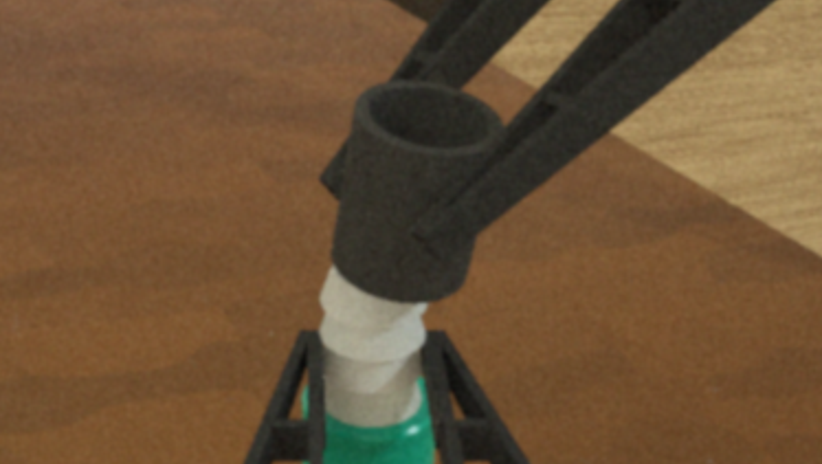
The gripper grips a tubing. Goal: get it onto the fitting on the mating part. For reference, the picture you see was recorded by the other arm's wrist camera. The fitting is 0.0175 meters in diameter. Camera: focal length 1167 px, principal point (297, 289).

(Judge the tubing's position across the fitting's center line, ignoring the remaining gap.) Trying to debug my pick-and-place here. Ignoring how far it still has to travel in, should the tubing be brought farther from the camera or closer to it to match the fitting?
Farther

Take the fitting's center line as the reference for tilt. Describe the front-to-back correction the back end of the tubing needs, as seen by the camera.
Leaning away from the camera

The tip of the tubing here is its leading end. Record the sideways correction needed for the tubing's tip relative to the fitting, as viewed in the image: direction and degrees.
Right, 7.2°

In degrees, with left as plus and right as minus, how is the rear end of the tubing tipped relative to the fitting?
-7.2°

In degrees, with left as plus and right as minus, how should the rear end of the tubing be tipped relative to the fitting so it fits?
+7.2°

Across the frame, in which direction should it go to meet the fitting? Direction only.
left

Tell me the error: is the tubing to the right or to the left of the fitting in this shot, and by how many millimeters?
To the right, 3.8 millimeters

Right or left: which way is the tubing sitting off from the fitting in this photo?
right
